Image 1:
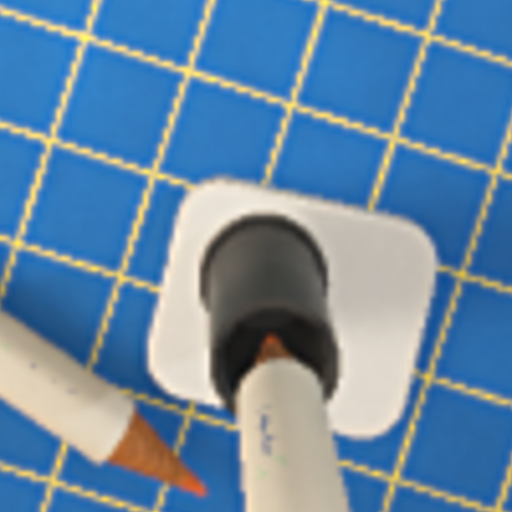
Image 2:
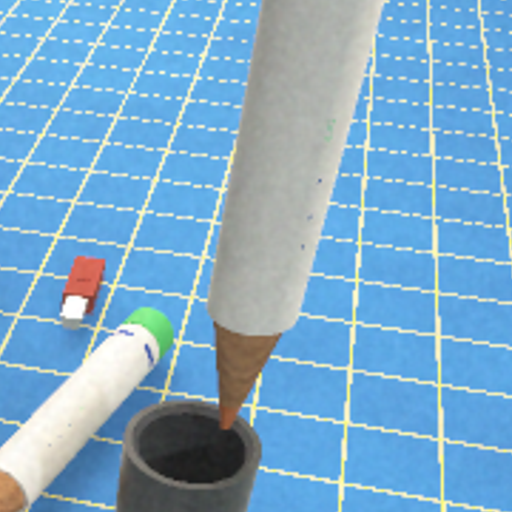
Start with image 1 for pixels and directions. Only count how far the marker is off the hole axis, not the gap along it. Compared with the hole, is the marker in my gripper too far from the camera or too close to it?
It's too close to the camera.
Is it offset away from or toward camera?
Toward
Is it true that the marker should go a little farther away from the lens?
Yes
